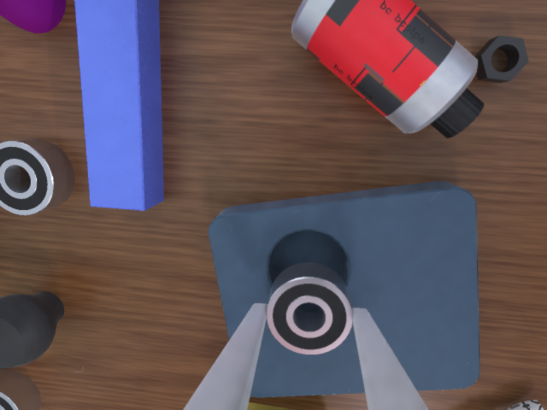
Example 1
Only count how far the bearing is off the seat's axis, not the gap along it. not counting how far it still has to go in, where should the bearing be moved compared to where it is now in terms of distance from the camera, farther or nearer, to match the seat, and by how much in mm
nearer, 13.7 mm

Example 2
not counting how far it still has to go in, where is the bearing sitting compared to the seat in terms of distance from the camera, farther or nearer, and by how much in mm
farther, 13.7 mm

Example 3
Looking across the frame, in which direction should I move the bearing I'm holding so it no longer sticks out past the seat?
To the left.

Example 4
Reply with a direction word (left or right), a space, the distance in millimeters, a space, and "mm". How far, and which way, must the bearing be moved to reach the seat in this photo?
left 0.7 mm
